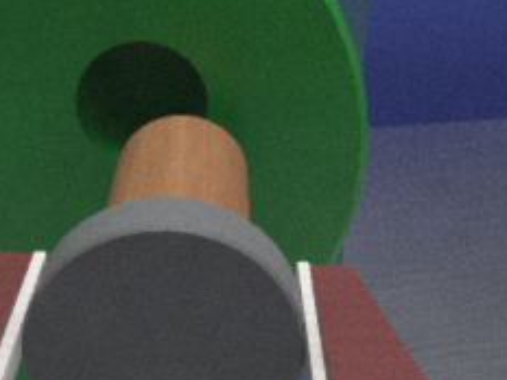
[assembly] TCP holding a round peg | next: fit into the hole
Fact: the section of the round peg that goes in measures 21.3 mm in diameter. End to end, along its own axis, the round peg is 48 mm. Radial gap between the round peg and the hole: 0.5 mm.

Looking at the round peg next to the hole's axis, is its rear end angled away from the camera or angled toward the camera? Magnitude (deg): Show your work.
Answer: If it were straight, the round peg would be seen about 25° from end-on
It's seen about 25° from end-on
Its rear end leans 25 - 25 = 0°
Answer: 0°
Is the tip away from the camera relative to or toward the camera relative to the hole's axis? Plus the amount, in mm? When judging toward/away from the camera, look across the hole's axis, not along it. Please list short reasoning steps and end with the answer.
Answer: Tip at (182, 176), hole at (141, 104)
Gap along the axis ≈ 8.9 mm
Pushed straight in, it lands at (184, 154)
Its miss has a component of 42.7 px away from the camera
Scale that way ≈ 5.43 px/mm
Offset = 42.7 / 5.43 = 7.9 mm
Answer: away, 7.9 mm
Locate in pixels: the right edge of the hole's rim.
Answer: (207, 114)
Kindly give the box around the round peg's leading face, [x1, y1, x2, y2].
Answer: [117, 115, 247, 234]
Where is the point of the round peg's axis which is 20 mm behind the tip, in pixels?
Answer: (176, 235)
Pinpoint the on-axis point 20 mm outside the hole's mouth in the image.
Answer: (130, 152)
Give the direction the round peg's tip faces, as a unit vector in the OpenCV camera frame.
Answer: [-0.04, -0.32, 0.95]
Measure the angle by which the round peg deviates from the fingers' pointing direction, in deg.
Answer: 0°
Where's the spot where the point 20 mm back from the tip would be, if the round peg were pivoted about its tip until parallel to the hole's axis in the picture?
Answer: (176, 235)
